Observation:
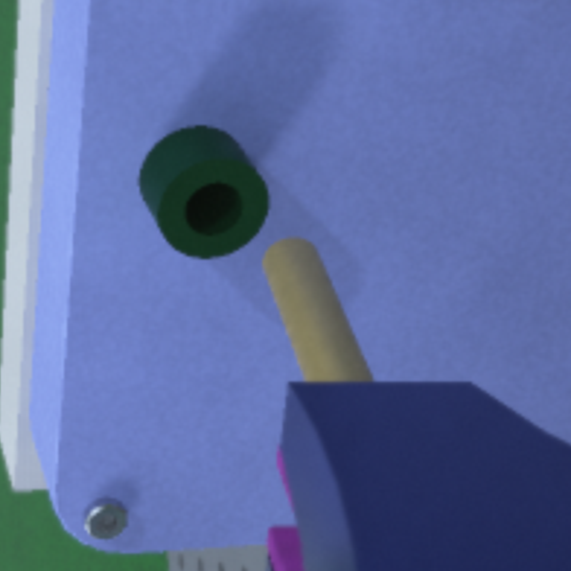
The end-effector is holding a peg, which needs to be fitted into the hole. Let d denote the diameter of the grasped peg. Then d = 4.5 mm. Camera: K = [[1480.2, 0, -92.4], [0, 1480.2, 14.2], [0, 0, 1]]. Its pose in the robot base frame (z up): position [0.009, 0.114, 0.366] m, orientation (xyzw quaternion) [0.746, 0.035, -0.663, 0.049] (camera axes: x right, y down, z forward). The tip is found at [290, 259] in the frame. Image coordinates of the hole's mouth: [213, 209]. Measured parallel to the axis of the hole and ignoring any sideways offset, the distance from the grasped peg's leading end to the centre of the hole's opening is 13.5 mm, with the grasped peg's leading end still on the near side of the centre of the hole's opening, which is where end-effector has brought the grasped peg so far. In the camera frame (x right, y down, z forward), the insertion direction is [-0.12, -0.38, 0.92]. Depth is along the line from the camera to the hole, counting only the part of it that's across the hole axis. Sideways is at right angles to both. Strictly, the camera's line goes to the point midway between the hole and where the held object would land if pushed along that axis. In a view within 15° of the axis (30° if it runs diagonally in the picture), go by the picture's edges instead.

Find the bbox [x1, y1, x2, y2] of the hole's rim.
[184, 182, 243, 235]
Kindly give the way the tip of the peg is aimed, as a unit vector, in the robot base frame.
[-0.94, 0.32, -0.11]
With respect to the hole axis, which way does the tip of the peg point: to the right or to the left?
right
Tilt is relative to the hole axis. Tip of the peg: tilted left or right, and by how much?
Right by 7°
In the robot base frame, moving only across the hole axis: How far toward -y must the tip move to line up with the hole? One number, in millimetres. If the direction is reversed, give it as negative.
+3.0
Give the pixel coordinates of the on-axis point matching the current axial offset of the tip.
[266, 294]
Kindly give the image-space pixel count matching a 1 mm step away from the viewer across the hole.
9.6
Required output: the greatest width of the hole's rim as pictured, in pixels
60 px
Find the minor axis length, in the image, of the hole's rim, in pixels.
50 px
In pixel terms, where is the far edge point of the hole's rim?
[227, 230]
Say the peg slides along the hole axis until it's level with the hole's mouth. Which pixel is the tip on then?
[235, 176]
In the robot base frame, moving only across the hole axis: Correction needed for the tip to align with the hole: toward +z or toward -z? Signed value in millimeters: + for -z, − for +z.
-1.6
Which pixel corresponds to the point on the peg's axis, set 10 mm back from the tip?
[322, 339]
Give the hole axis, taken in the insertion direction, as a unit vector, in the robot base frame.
[-0.96, 0.26, 0.00]
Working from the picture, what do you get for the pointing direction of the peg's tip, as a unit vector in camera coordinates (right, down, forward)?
[0.00, -0.43, 0.90]
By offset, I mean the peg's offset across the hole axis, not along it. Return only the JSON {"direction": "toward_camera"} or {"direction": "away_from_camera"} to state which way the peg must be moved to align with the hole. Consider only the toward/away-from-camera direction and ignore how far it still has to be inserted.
{"direction": "away_from_camera"}
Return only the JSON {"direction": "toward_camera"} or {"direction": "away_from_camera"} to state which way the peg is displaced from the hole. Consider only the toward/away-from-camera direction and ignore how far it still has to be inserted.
{"direction": "toward_camera"}
